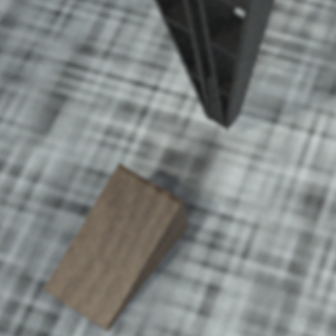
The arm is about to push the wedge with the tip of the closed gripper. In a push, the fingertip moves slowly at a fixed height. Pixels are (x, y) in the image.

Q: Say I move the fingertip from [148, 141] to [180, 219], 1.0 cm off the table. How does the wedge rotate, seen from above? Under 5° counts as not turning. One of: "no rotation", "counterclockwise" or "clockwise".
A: clockwise
